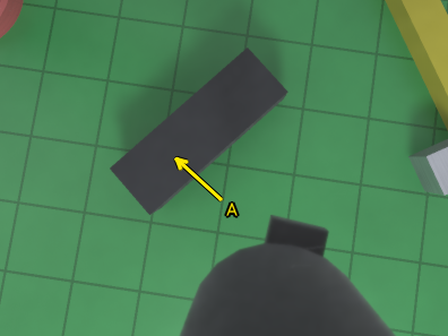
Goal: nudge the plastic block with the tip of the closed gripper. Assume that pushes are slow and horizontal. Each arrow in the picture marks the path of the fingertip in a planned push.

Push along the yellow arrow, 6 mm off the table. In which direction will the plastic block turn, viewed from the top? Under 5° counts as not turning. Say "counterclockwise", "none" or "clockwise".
clockwise
